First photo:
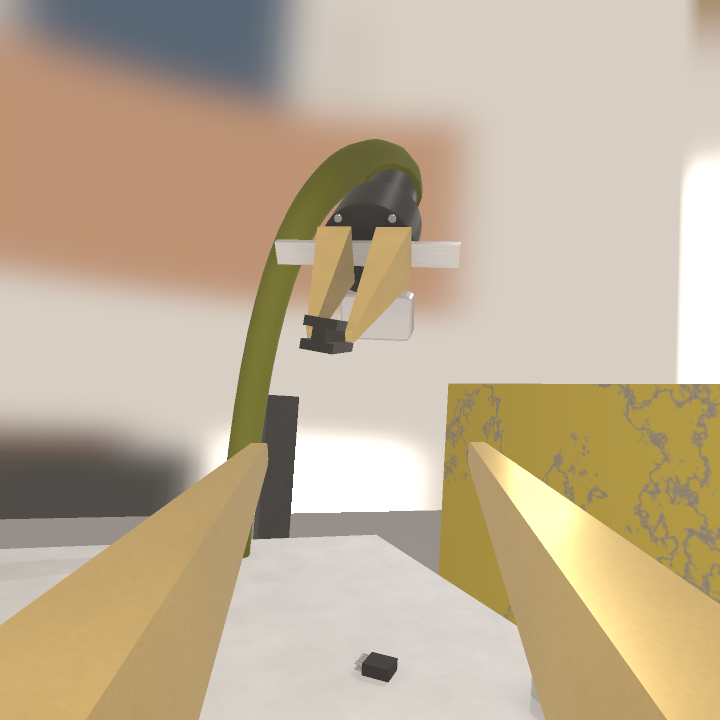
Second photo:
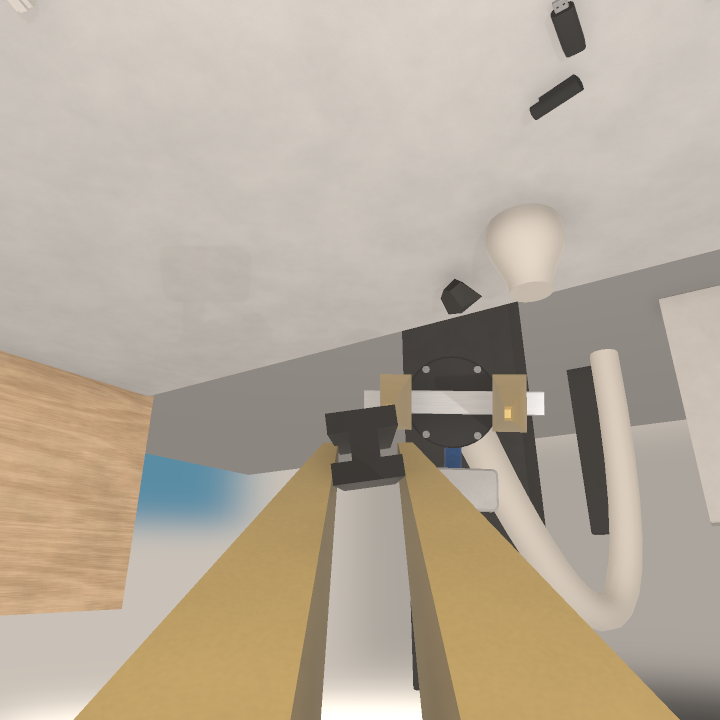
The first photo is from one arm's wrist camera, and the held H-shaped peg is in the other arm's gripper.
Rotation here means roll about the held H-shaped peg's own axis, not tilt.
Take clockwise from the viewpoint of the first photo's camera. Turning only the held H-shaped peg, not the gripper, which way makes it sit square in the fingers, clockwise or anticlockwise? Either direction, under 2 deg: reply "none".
anticlockwise
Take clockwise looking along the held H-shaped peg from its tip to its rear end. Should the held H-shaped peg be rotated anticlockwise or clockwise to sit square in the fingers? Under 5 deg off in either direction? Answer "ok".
anticlockwise
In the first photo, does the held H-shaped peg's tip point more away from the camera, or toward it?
toward
